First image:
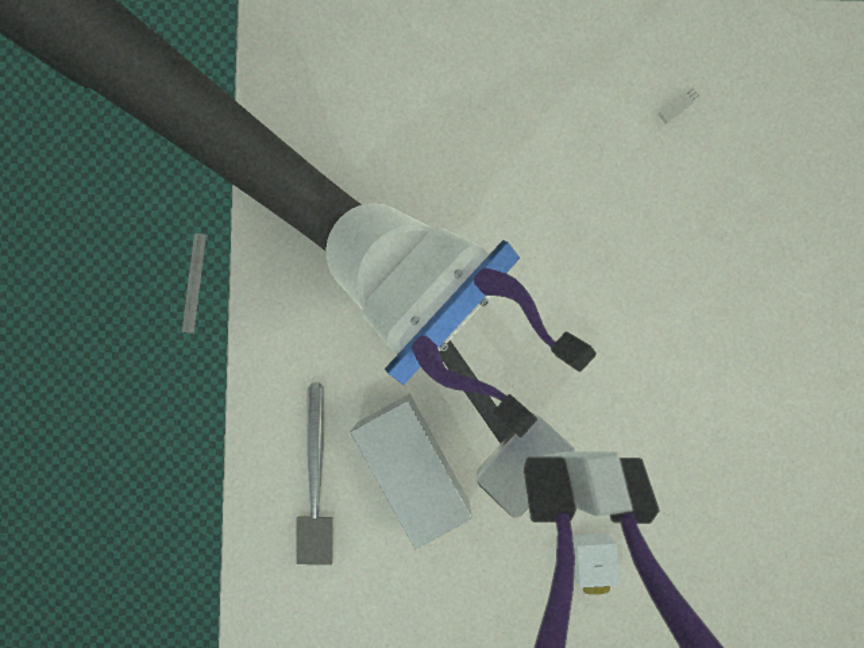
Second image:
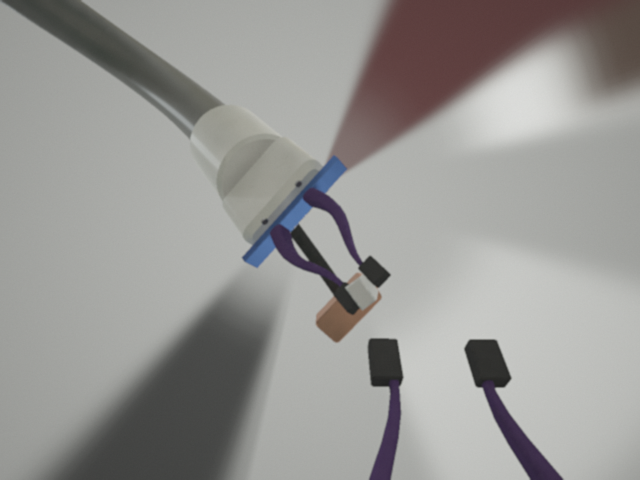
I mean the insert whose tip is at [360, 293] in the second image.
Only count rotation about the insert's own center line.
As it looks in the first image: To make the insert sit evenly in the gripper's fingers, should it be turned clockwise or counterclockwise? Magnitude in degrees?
10 degrees clockwise
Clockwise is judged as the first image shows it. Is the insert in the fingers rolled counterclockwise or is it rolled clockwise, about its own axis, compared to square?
counterclockwise
